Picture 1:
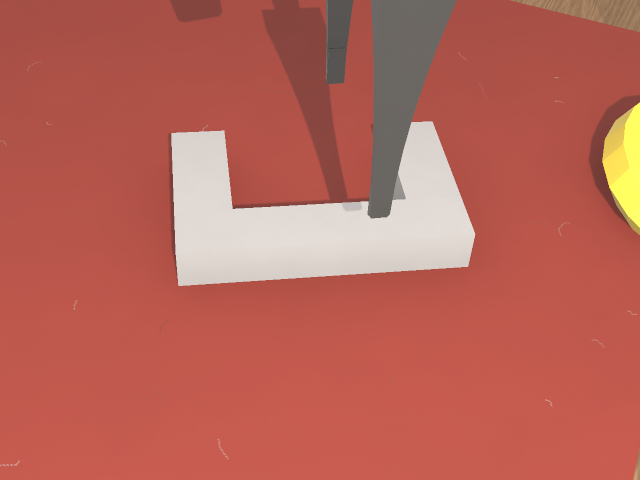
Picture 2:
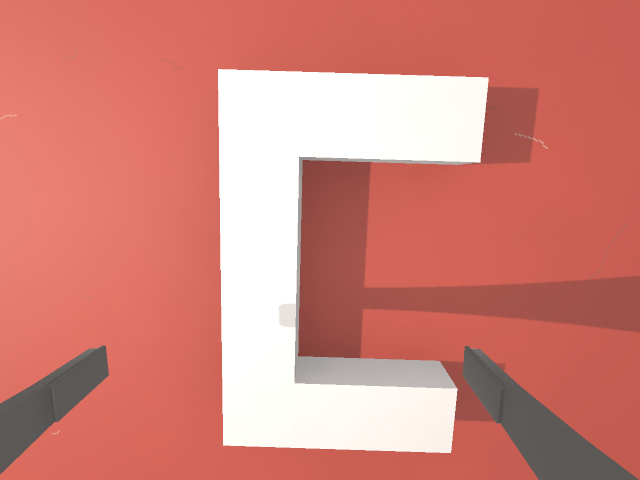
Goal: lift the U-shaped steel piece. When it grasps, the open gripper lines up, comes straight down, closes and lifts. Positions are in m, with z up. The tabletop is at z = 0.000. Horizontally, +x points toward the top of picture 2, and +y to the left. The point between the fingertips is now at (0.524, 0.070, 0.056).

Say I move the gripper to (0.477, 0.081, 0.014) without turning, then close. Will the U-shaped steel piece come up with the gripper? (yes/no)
no

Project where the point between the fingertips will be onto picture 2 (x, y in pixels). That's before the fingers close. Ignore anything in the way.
(269, 419)

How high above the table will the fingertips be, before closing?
0.014 m

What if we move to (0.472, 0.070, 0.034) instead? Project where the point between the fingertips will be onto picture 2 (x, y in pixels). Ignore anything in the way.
(293, 471)

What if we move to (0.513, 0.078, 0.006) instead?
(276, 326)
